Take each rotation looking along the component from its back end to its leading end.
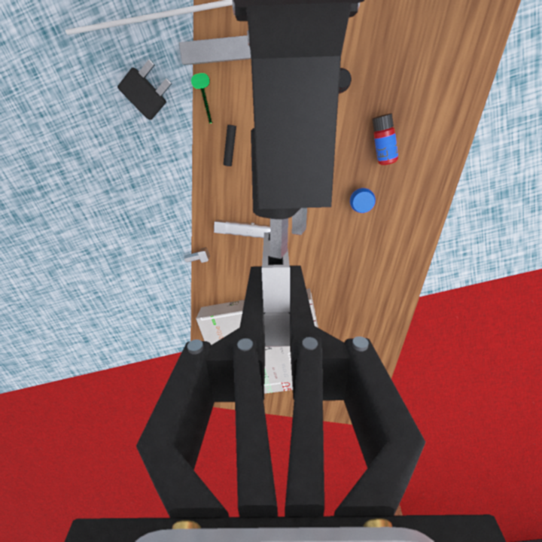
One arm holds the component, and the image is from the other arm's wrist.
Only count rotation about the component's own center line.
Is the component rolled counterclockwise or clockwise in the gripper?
clockwise
